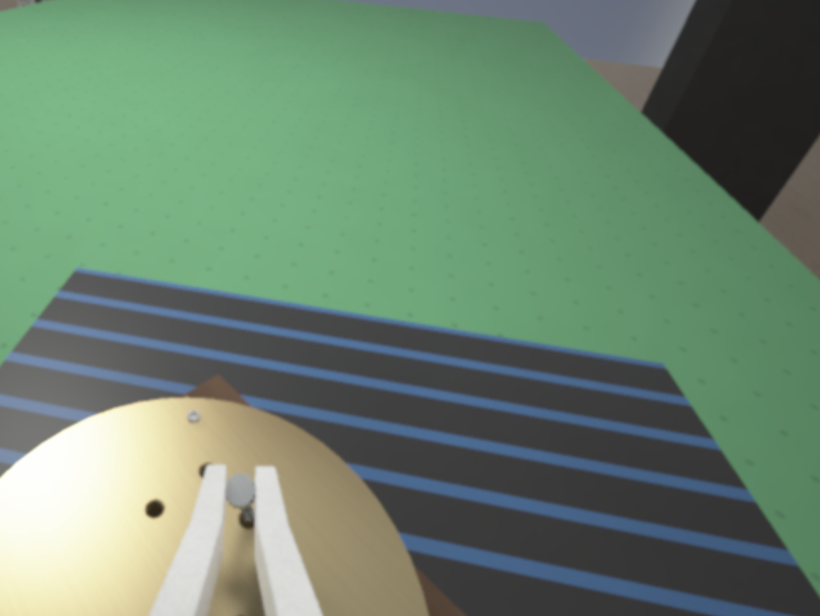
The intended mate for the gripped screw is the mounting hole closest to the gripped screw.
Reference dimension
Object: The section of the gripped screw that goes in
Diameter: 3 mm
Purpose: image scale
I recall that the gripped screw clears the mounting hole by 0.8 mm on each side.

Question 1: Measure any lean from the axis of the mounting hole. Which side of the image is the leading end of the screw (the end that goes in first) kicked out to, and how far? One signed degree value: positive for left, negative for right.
-6°

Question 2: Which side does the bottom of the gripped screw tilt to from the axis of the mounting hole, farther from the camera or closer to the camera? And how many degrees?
farther, 18°

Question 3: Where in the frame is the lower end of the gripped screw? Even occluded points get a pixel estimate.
[248, 515]

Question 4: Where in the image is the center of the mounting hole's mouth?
[248, 519]

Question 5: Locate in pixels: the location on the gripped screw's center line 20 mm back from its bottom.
[241, 493]

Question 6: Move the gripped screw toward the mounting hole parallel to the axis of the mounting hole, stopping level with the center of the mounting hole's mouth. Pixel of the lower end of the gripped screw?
[248, 519]

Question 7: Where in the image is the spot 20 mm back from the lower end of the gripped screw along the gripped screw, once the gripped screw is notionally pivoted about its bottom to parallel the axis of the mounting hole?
[254, 469]
